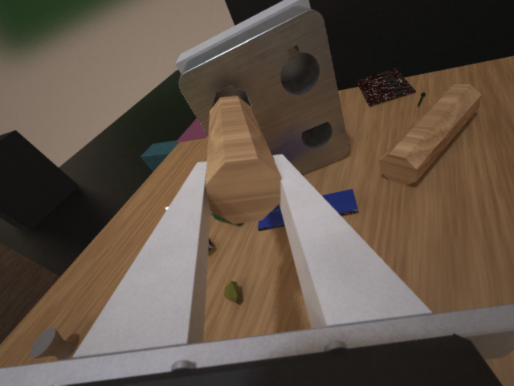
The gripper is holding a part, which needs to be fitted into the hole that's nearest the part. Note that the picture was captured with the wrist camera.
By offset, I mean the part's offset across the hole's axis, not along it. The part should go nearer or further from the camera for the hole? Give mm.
Further, 4 mm.

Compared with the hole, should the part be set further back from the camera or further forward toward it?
Further back

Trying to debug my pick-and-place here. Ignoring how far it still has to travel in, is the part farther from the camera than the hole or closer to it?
Closer

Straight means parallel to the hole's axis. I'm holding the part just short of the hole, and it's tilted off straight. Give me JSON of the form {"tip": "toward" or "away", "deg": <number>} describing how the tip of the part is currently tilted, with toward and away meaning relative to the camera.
{"tip": "away", "deg": 6}
